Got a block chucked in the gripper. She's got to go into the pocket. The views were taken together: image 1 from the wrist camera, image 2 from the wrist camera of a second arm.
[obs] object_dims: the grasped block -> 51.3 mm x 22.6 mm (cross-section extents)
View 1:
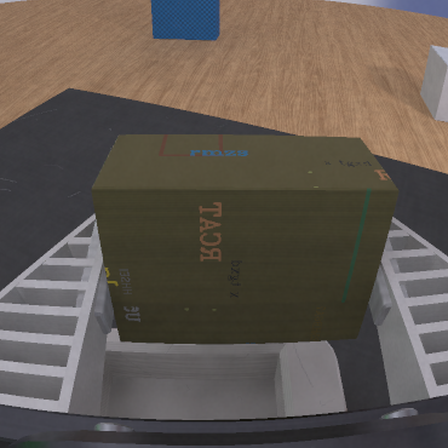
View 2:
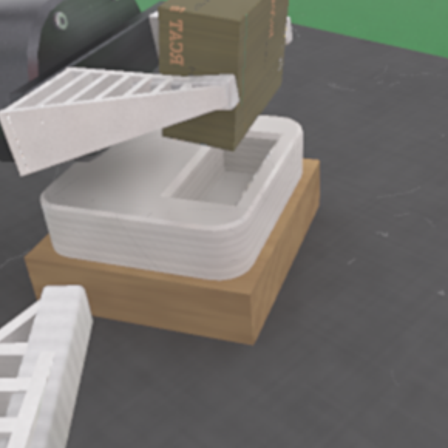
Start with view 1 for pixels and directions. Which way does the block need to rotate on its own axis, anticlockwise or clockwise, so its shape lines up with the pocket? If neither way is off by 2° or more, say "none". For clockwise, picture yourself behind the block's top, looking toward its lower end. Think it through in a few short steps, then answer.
Across its lower end, its midline runs from (128, 306) to (345, 304)
Matched to the pocket, that would run from (128, 305) to (345, 305)
So it's rolled about 1° anticlockwise
=> none

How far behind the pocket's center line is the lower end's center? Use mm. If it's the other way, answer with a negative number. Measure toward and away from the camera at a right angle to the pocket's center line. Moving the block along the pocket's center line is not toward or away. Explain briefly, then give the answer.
View 1: lower end at (238, 307), pocket at (187, 385)
View 2: lower end at (226, 109), pocket at (226, 162)
Let g be the gap along the axis, d the offset away from view 1's camera, and s the offset to the right in view 1
s ≈ 13.5 mm
In view 1 it looks 16.3 mm out along the axis: 0.46 g + 0.88 d - 0.11 s = 16.3
In view 2 it looks 17.0 mm out along the axis: 0.89 g - 0.15 d - 0.43 s = 17.0
Solving: g = 26.7 mm, d = 6.3 mm
=> 6.3

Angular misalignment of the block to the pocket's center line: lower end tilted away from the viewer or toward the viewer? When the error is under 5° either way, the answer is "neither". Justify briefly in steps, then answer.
If it were straight, the block would be seen about 38° from end-on
It's seen about 45° from end-on
Its top leans 45 - 38 = 7° away from the viewer, so its lower end points toward the viewer
=> Toward

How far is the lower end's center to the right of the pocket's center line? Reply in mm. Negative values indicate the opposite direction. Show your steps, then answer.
Lower end at (238, 307), pocket at (187, 385)
Gap along the axis ≈ 26.6 mm
Pushed straight in, it lands at (235, 364)
Its miss has a component of 49.4 px to the right
Scale that way ≈ 3.67 px/mm
Offset = 49.4 / 3.67 = 13.5 mm
=> 13.5

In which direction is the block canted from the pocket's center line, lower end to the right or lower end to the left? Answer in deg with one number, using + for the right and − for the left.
-1

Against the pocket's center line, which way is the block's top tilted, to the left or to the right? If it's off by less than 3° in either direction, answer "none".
none

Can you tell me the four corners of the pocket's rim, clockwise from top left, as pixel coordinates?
(100, 346), (280, 349), (287, 423), (87, 418)

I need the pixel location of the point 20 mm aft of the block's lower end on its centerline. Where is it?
(241, 238)

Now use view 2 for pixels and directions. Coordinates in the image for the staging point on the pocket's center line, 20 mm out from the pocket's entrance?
(222, 110)

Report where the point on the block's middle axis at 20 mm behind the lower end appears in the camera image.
(228, 48)

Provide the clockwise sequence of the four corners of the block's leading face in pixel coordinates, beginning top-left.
(219, 73), (281, 85), (233, 152), (161, 137)

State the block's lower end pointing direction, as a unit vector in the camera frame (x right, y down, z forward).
[-0.07, 0.78, 0.62]

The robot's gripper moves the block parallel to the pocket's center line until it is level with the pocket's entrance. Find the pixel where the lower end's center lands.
(231, 182)
